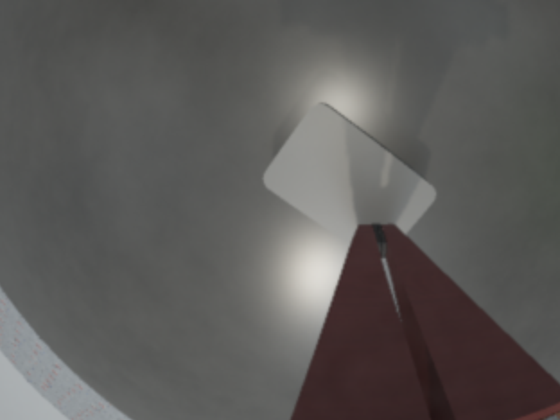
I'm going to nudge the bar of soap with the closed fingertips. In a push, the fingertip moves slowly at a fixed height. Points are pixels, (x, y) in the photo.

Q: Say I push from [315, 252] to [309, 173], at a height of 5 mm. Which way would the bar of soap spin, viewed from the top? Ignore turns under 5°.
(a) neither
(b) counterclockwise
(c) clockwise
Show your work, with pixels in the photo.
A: In the photo, it goes mostly up.
The center of mass is at [350, 181].
The push's line passes left of the center of mass.
Pushing up, left of the center of mass, turns it clockwise.
Answer: c
